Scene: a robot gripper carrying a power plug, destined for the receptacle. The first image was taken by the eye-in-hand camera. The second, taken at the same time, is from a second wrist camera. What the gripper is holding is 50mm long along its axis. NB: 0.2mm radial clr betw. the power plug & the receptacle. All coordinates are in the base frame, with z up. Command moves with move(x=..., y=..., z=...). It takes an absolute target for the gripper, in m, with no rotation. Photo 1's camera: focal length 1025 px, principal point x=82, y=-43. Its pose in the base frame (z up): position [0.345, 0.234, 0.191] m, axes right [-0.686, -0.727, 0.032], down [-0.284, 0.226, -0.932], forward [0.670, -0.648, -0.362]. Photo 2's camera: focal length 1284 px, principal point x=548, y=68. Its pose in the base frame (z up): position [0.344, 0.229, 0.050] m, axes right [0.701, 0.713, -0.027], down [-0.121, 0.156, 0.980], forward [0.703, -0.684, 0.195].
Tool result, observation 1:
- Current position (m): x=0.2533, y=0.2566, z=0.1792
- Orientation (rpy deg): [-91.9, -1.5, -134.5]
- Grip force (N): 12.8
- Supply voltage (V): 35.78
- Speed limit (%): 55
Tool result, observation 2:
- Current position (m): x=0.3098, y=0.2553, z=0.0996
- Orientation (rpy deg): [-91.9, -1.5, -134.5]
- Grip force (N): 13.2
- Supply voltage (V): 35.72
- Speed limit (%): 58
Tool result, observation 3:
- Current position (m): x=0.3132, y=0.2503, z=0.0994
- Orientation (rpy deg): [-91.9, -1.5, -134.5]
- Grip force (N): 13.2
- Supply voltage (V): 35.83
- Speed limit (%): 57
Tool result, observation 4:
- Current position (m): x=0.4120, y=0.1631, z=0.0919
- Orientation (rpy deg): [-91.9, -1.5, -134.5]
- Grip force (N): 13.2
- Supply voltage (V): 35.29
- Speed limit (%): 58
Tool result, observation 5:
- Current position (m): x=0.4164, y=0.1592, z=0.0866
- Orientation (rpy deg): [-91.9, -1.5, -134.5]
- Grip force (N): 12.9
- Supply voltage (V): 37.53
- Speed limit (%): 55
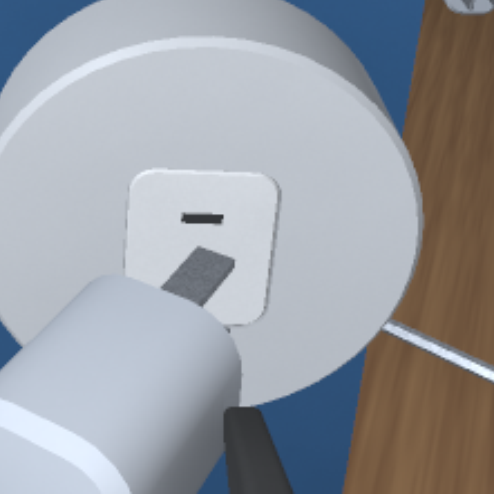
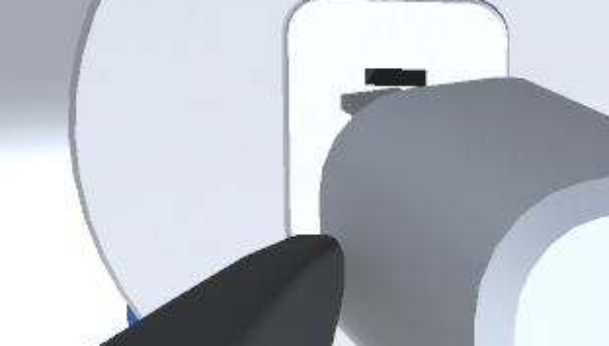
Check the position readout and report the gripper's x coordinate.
0.4164 m
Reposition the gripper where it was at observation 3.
move(x=0.3132, y=0.2503, z=0.0994)
